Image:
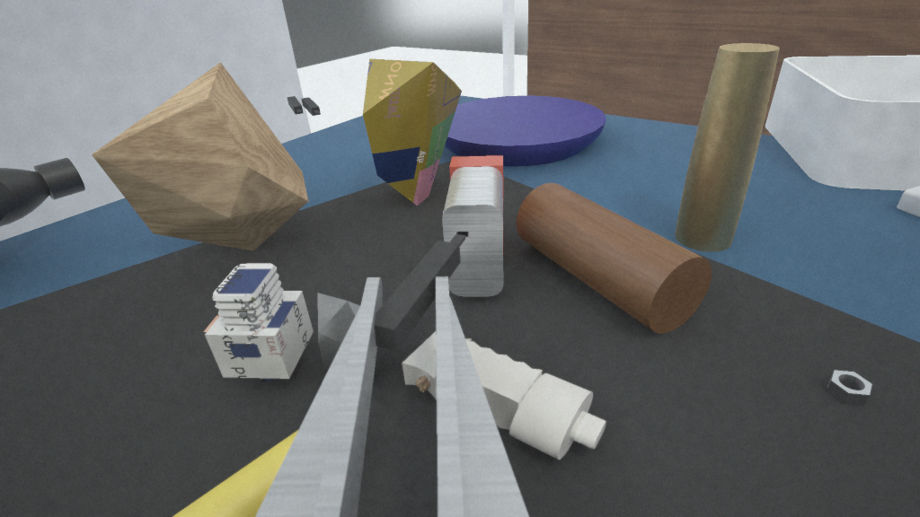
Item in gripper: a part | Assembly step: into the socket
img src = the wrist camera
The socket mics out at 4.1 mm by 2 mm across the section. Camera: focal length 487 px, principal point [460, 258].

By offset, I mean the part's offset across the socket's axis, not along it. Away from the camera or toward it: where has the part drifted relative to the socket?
Toward it
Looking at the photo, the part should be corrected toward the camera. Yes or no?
No
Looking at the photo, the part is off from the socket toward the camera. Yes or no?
Yes
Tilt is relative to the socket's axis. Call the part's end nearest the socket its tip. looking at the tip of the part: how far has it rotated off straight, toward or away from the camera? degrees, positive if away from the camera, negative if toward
-3°
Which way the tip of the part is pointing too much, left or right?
It points too much to the right.
